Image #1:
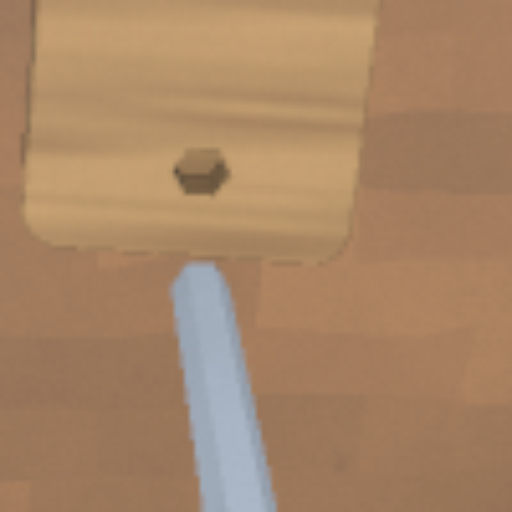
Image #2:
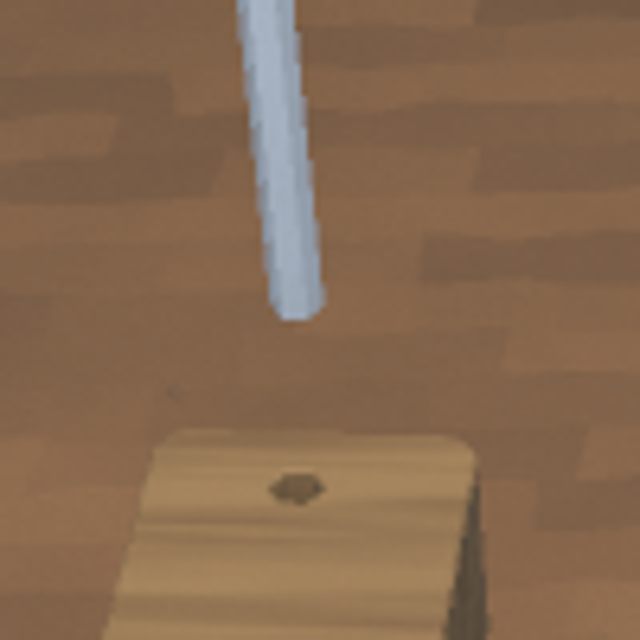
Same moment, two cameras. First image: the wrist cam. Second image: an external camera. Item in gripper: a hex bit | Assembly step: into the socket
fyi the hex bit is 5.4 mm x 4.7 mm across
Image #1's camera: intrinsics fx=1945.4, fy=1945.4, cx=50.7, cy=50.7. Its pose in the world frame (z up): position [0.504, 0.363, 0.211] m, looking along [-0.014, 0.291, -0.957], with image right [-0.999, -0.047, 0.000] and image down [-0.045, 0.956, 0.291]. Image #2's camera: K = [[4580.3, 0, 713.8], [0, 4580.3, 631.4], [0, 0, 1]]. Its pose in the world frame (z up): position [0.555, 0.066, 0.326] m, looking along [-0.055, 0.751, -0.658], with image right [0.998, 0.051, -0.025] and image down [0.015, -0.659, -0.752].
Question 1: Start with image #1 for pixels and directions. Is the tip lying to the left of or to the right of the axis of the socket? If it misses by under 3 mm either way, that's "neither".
neither
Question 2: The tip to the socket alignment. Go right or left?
Right
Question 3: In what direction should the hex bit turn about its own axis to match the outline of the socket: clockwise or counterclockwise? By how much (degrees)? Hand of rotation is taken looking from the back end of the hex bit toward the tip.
Clockwise, 4°
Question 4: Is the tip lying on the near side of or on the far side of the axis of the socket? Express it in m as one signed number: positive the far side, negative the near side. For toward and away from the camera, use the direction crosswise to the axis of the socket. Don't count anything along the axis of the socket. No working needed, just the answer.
0.0029
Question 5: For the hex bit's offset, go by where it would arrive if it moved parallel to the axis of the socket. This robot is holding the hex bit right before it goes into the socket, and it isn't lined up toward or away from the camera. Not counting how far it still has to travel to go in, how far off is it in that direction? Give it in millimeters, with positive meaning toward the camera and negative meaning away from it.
-2.9 mm
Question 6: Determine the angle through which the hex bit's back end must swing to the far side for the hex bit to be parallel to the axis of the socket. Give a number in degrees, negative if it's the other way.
0
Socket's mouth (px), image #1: (201, 173)
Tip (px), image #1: (199, 286)
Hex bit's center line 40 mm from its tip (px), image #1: (239, 507)
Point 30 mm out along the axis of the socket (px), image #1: (227, 293)
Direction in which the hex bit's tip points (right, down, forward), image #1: [0.00, -0.29, 0.96]
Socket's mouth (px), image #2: (296, 486)
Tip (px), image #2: (297, 307)
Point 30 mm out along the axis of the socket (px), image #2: (270, 254)
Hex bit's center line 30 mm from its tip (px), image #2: (271, 61)
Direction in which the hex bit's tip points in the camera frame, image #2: [0.02, 0.75, 0.66]
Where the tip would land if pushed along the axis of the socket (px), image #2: (314, 466)
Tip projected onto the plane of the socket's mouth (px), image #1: (185, 203)
